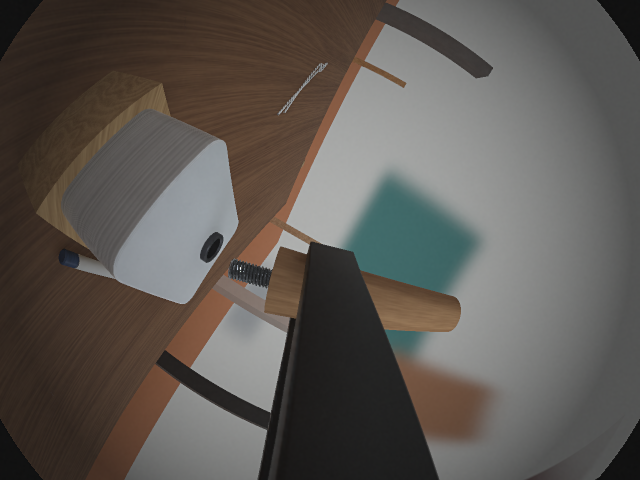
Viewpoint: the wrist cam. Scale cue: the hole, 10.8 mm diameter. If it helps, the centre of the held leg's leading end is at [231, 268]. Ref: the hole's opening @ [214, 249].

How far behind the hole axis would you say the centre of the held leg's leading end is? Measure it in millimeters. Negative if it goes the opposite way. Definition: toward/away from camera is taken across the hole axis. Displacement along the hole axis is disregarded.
+3
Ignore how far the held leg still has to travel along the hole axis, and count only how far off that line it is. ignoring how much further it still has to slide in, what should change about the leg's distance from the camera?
make it closer
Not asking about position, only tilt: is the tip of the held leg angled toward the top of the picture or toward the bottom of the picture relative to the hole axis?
Down
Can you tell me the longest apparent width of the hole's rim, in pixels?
23
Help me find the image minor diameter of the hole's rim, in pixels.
8
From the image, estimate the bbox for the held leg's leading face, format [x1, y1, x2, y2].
[227, 258, 234, 278]
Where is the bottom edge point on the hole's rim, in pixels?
[208, 259]
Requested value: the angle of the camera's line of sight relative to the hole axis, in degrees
70.1
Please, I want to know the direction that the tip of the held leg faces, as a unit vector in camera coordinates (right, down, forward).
[-0.97, -0.24, -0.09]
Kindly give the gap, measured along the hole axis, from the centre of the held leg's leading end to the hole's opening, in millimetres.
11
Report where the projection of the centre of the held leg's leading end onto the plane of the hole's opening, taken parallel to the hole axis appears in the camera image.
[212, 256]
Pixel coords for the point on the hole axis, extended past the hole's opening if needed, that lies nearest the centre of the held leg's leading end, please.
[233, 261]
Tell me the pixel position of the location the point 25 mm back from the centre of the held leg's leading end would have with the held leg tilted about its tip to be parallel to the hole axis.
[277, 295]
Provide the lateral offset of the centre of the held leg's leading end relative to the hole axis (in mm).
4
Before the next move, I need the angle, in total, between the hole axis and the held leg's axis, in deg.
15.8
